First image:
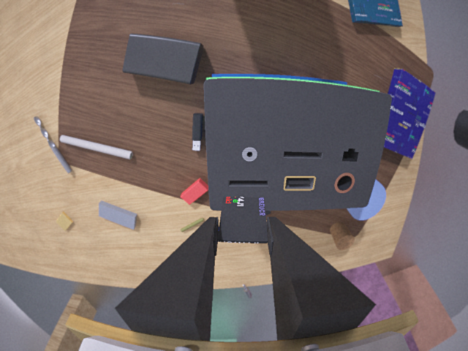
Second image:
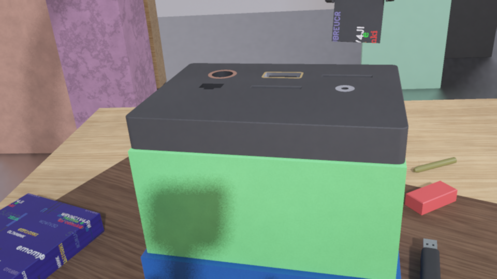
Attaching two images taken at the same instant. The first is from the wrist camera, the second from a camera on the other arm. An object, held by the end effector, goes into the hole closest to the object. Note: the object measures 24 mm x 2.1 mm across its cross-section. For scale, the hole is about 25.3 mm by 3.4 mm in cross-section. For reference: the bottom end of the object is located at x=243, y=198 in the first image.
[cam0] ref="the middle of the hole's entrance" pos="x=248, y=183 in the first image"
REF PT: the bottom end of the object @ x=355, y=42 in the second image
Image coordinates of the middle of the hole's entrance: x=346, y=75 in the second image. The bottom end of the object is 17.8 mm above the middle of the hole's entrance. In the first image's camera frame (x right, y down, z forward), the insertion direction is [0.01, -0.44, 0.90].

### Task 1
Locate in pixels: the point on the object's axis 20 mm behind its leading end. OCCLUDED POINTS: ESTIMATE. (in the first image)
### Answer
x=243, y=223
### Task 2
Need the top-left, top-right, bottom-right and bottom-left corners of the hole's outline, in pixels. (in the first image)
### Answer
x=229, y=181, x=268, y=181, x=267, y=185, x=229, y=185
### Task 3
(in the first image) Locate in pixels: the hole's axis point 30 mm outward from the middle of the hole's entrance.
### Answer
x=251, y=209
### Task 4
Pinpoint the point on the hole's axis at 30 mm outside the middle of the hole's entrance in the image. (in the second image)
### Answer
x=348, y=18
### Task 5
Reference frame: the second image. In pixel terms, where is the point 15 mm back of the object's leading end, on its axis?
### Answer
x=358, y=11
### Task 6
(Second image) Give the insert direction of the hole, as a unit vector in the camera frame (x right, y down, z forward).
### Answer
[0.06, 0.90, 0.43]
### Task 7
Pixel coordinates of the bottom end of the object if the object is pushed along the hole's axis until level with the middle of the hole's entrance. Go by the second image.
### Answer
x=354, y=75
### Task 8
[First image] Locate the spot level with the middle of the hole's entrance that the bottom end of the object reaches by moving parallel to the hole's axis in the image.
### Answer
x=243, y=183
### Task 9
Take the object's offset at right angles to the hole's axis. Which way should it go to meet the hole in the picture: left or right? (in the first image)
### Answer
Right
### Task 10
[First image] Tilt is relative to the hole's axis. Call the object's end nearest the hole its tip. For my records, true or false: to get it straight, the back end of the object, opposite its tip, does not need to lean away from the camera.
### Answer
True
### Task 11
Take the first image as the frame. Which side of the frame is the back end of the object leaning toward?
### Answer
Left
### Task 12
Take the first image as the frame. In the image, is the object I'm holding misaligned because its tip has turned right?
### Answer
Yes
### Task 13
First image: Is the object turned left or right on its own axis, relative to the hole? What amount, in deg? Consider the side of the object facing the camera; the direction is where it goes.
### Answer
0°
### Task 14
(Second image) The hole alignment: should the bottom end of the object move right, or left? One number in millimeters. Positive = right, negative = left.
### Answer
-3.8
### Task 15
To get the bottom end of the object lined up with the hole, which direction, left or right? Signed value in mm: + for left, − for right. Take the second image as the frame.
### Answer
+3.8
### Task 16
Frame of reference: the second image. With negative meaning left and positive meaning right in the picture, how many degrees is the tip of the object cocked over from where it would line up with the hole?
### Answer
-3°
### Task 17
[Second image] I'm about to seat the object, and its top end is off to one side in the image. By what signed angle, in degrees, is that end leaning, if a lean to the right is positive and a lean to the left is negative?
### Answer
3°
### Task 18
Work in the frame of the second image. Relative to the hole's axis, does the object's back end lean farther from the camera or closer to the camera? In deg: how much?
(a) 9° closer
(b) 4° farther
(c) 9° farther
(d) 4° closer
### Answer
c
